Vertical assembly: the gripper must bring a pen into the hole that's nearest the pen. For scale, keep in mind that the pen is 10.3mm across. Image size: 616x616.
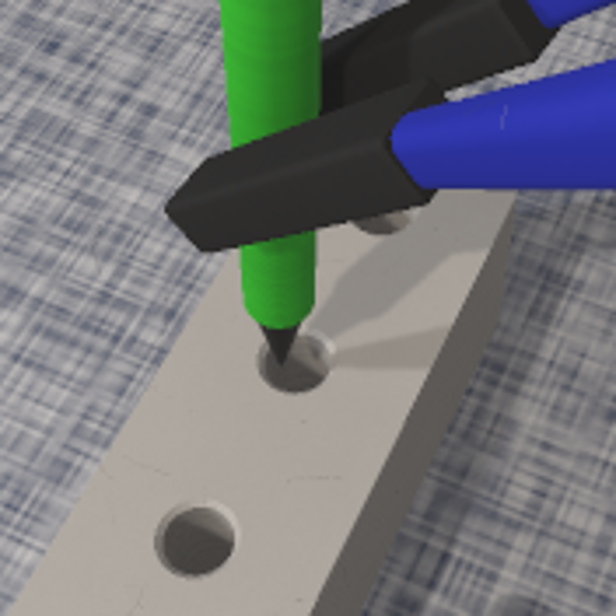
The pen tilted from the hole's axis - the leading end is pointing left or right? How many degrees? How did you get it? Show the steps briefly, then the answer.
Leading end at (281, 362)
50 mm back along its center line: (274, 144)
If it were straight, that would be at (239, 142)
The difference has a component of 34.1 px right
At about 8.51 px/mm, that's 34.1 / 8.51 = 4.0 mm
Its rear end leans asin(4.0 / 50) = 5° that way, so its leading end points left
Final answer: 5 deg left
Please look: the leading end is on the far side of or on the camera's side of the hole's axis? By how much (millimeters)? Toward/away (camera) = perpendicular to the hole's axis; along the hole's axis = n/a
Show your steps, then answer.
Leading end at (281, 362), hole at (297, 359)
Gap along the axis ≈ 0.8 mm
Pushed straight in, it lands at (281, 365)
Its miss has a component of 2.9 px towards the camera
Scale that way ≈ 5.41 px/mm
Offset = 2.9 / 5.41 = 0.5 mm
Final answer: 0.5 mm to the camera's side
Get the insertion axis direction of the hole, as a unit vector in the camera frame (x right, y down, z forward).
[0.02, 0.45, 0.89]
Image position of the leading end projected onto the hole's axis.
(296, 357)
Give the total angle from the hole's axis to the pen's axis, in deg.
5
